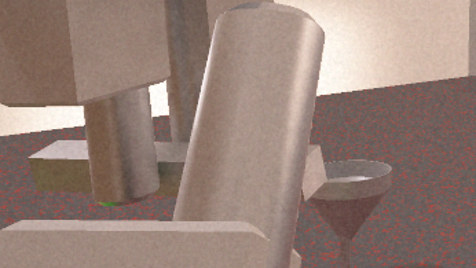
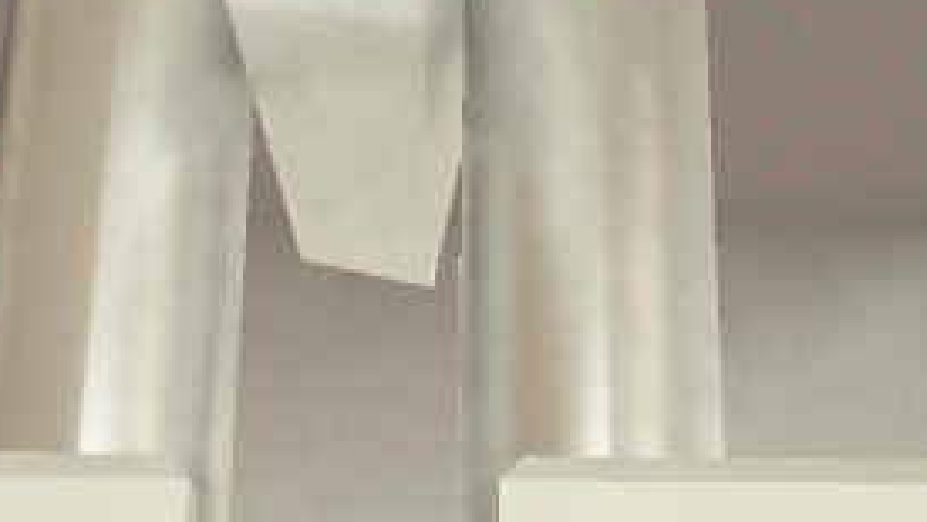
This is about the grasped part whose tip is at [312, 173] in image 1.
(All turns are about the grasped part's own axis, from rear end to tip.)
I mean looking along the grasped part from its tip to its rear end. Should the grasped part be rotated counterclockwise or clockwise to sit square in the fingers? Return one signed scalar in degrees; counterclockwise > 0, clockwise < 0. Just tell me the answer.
-12
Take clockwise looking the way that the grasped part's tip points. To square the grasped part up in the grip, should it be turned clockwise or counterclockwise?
counterclockwise
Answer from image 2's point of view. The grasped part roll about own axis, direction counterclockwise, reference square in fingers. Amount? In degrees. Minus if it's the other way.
-12
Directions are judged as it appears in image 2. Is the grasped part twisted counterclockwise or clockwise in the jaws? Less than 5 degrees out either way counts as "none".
clockwise
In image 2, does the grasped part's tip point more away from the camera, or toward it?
away
